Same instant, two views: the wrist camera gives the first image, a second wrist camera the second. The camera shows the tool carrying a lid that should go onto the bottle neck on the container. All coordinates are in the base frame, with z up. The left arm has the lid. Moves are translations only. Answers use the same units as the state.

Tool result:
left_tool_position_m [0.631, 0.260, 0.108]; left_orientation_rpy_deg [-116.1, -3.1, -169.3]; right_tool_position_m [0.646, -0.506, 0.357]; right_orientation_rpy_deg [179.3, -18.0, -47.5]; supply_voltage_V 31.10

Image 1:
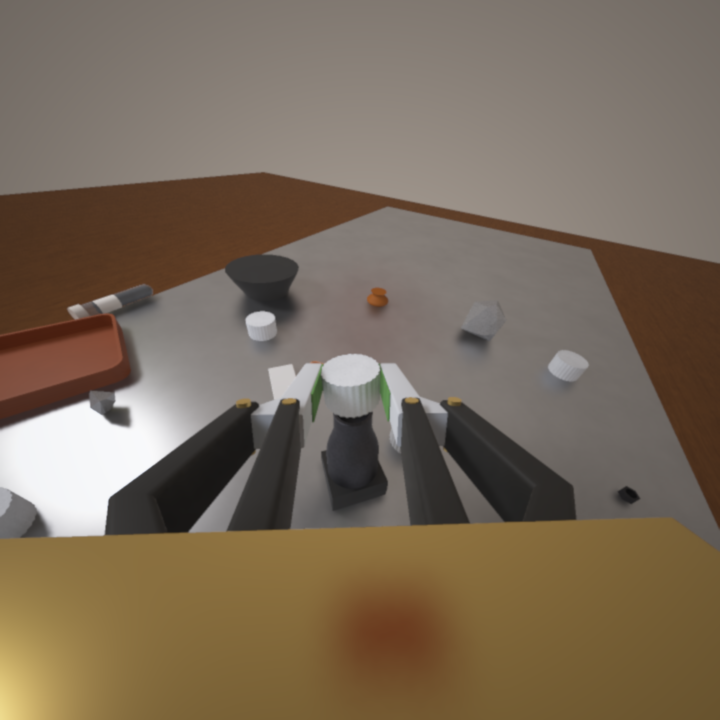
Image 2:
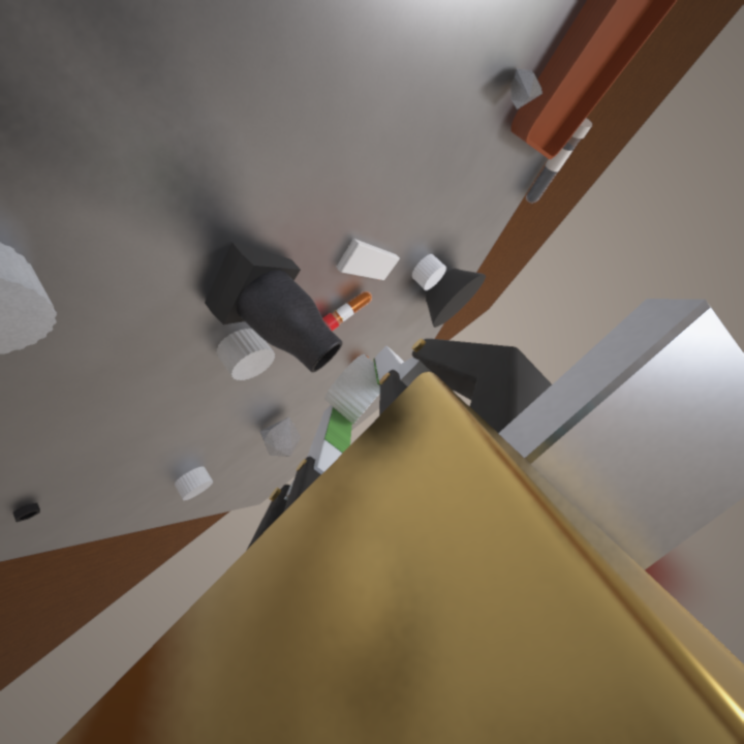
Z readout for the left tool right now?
0.108
